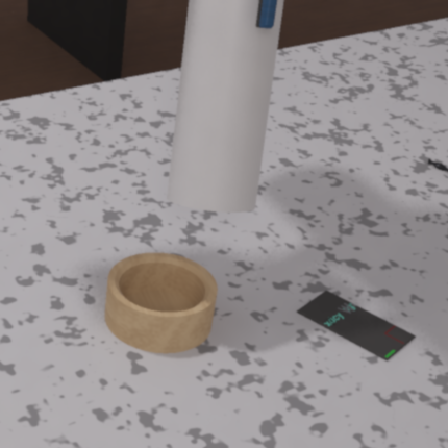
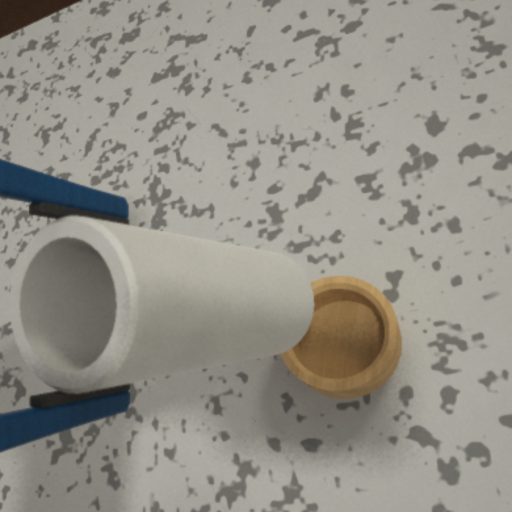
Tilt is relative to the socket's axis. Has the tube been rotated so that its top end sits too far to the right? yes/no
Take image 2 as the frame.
no

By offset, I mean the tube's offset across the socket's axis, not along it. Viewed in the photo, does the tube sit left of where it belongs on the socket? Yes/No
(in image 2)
Yes

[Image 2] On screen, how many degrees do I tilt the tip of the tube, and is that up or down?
16.7°, down

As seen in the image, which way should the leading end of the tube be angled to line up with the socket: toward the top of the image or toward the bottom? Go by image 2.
bottom
